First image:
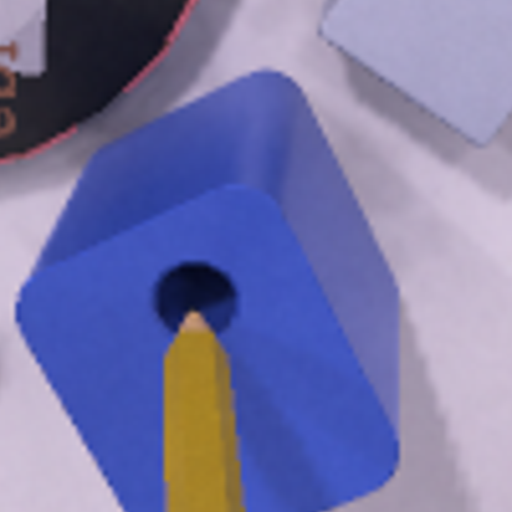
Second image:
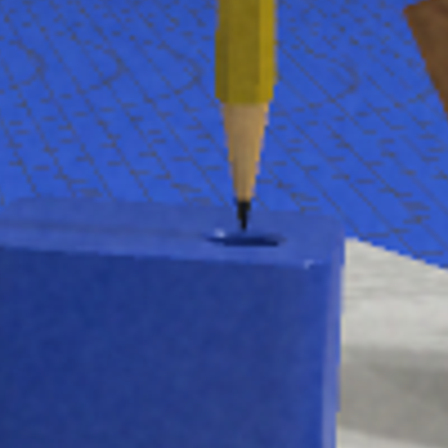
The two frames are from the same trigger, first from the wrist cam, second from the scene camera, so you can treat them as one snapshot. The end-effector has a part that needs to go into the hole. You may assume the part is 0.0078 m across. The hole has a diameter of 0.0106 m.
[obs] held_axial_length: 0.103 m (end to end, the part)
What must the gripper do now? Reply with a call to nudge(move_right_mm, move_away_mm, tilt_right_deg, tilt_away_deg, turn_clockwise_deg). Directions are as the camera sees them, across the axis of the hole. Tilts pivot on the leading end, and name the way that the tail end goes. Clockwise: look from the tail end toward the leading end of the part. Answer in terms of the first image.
nudge(0.1, -0.3, -6, 4, 0)
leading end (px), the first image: [192, 309]
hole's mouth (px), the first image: [195, 303]
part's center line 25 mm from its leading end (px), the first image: [196, 377]
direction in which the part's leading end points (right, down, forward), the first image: [0.00, -0.42, 0.91]
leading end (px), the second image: [243, 229]
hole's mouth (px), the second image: [243, 238]
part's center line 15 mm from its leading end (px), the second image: [244, 121]
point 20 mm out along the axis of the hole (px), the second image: [249, 91]
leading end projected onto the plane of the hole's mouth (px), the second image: [242, 237]
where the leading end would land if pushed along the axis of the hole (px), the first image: [193, 306]

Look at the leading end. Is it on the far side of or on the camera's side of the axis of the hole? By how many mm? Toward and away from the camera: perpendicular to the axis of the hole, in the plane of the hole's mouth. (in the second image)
0.4 mm to the far side
